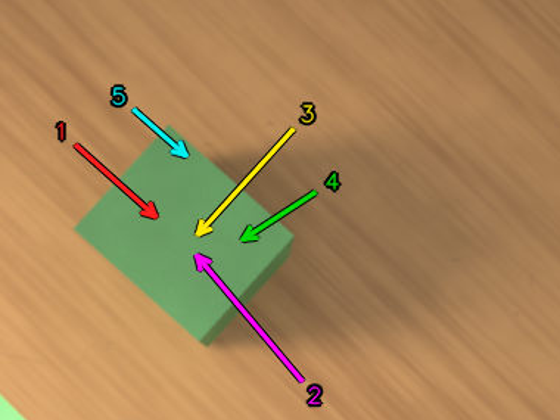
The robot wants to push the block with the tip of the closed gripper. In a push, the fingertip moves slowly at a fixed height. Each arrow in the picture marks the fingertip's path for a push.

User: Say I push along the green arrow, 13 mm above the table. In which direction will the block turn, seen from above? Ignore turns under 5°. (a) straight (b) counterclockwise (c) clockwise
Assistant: c
